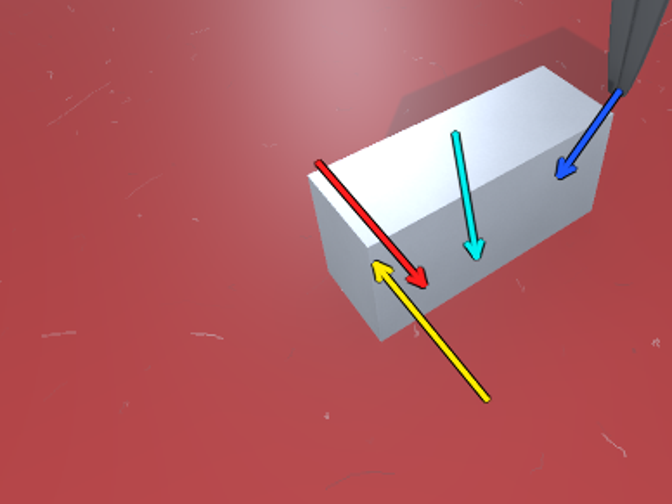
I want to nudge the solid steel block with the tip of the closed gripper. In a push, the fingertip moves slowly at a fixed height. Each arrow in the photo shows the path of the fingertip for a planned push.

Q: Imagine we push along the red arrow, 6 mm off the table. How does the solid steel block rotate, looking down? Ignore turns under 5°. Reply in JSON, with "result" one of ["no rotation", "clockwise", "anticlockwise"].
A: {"result": "anticlockwise"}
